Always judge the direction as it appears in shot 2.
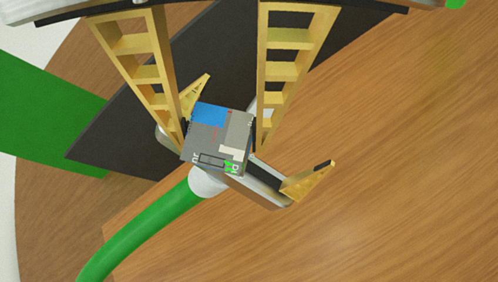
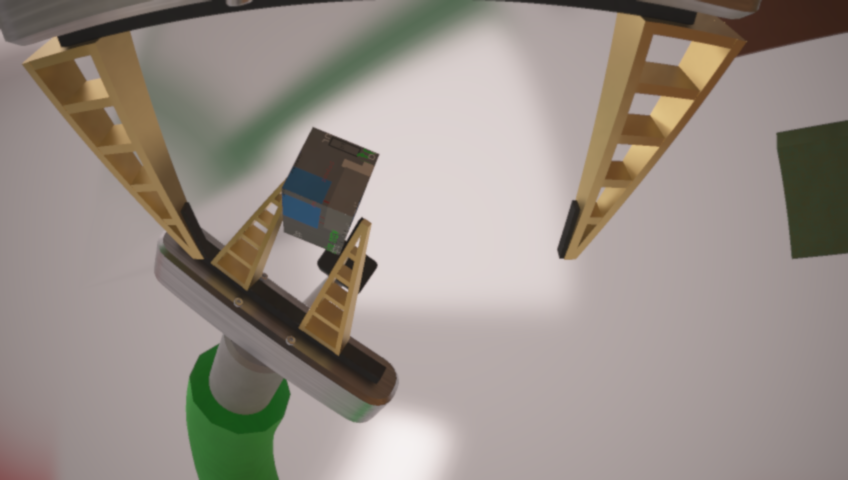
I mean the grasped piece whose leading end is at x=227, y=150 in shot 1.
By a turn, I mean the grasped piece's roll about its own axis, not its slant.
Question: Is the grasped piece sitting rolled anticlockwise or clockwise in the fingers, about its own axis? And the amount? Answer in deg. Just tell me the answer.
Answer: 14° anticlockwise
